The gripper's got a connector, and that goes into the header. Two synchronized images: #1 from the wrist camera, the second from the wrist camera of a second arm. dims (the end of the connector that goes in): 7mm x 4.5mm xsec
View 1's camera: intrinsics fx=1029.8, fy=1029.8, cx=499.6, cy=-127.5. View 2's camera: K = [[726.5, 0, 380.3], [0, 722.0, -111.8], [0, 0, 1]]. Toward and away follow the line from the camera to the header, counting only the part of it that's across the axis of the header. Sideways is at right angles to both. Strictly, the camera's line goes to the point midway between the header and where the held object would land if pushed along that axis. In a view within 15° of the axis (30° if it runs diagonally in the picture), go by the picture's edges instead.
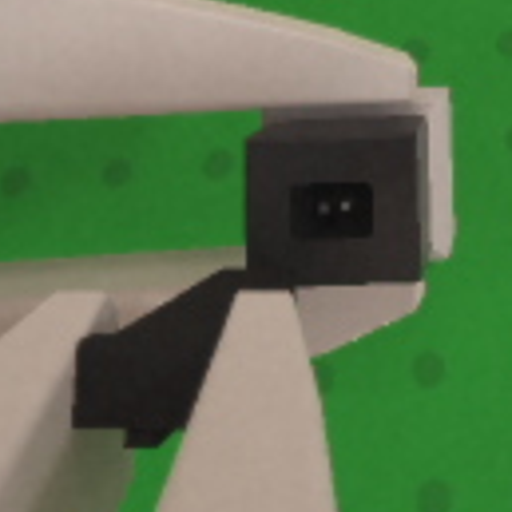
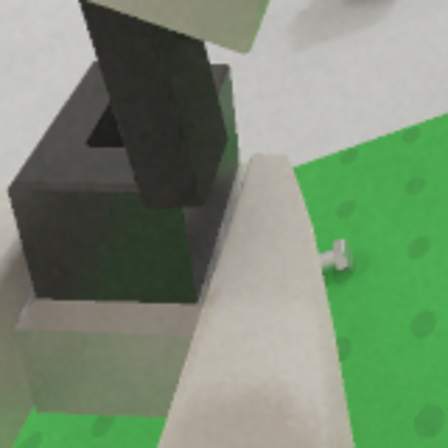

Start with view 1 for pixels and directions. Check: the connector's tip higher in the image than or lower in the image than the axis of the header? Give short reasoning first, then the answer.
Tip at [256, 295], header at [331, 211]
Gap along the axis ≈ 0.4 mm
Pushed straight in, it lands at [257, 294]
Its miss has a component of 83.1 px toward the bottom of the picture
Scale that way ≈ 11.72 px/mm
Offset = 83.1 / 11.72 = 7.1 mm
Final answer: Lower

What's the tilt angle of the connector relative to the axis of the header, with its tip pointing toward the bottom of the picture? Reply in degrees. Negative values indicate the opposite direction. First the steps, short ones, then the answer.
Tip at [256, 295]
20 mm back along its center line: [182, 353]
If it were straight, that would be at [184, 385]
The difference has a component of 31.5 px toward the top of the picture
At about 15.3 px/mm, that's 31.5 / 15.3 = 2.1 mm
Its back end leans asin(2.1 / 20) = 6° that way, so its tip points toward the bottom of the picture
Final answer: 6

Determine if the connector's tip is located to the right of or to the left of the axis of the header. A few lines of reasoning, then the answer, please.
Tip at [256, 295], header at [331, 211]
Gap along the axis ≈ 0.4 mm
Pushed straight in, it lands at [257, 294]
Its miss has a component of 71.6 px left
Scale that way ≈ 11.33 px/mm
Offset = 71.6 / 11.33 = 6.3 mm
Final answer: Left

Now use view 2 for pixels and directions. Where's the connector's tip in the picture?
[188, 173]

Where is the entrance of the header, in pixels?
[130, 116]

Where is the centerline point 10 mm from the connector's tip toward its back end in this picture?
[158, 63]

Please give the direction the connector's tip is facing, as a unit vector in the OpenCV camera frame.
[0.11, 0.92, 0.38]

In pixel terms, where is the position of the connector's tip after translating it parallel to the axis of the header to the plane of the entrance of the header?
[189, 177]
